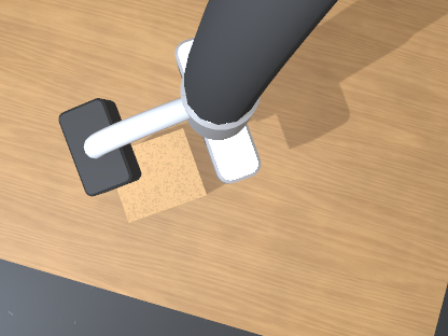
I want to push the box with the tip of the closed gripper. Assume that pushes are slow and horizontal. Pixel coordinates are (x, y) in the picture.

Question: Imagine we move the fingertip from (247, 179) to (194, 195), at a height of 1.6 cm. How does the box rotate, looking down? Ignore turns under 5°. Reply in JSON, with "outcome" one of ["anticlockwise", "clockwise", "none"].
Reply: {"outcome": "clockwise"}
